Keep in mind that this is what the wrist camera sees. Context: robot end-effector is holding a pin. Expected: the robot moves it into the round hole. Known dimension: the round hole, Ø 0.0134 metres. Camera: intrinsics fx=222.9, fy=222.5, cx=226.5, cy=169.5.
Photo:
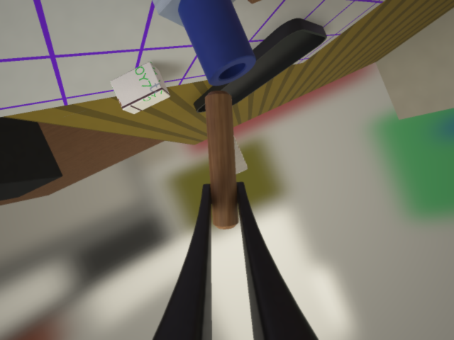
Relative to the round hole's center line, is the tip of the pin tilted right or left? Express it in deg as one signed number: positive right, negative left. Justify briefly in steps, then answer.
Tip at (217, 93)
50 mm back along its center line: (224, 195)
If it were straight, that would be at (259, 187)
The difference has a component of 35.1 px left
At about 2.01 px/mm, that's 35.1 / 2.01 = 17.5 mm
Its back end leans asin(17.5 / 50) = 20° that way, so its tip points right
Answer: 20
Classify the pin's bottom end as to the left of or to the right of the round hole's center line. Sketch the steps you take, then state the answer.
Tip at (217, 93), round hole at (232, 72)
Gap along the axis ≈ 4.9 mm
Pushed straight in, it lands at (213, 83)
Its miss has a component of 21.7 px left
Scale that way ≈ 2.14 px/mm
Offset = 21.7 / 2.14 = 10.1 mm
Answer: Left
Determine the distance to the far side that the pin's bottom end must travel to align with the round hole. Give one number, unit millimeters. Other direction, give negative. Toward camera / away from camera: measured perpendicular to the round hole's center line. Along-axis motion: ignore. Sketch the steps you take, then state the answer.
Tip at (217, 93), round hole at (232, 72)
Gap along the axis ≈ 4.9 mm
Pushed straight in, it lands at (213, 83)
Its miss has a component of 1.7 px to the far side
Scale that way ≈ 0.73 px/mm
Offset = 1.7 / 0.73 = 2.3 mm
Answer: -2.3
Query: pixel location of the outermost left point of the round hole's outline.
(219, 79)
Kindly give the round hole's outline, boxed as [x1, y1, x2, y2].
[219, 63, 245, 80]
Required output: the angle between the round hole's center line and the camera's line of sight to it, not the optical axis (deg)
71°
